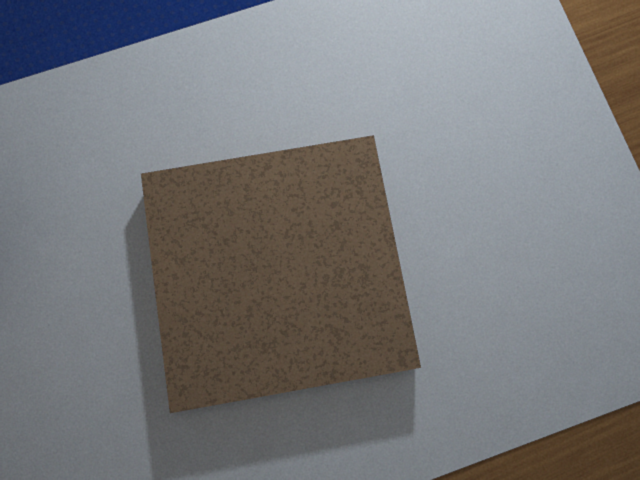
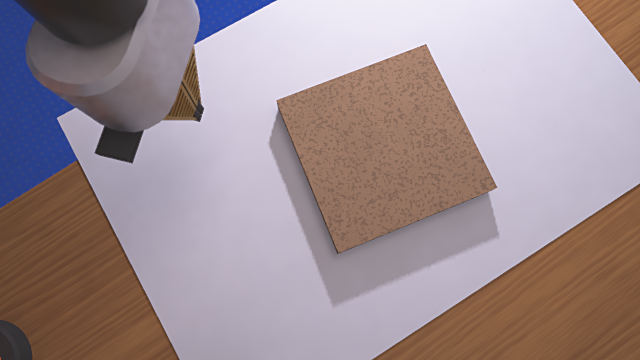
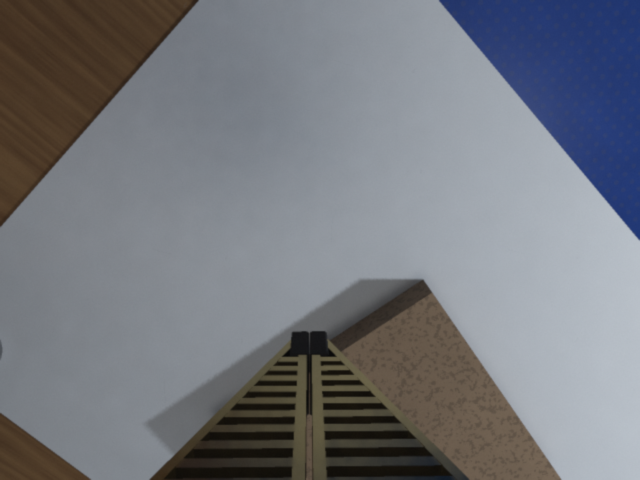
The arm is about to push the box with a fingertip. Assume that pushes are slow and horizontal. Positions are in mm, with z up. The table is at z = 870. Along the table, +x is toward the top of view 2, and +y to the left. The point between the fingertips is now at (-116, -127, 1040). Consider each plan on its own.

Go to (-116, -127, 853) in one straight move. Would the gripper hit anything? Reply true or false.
true

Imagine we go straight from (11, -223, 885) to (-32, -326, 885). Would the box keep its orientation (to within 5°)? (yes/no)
no

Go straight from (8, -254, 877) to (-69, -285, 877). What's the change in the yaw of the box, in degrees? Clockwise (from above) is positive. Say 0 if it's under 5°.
0

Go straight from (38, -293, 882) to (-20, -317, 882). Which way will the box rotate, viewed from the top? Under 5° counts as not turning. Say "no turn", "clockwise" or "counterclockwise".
clockwise
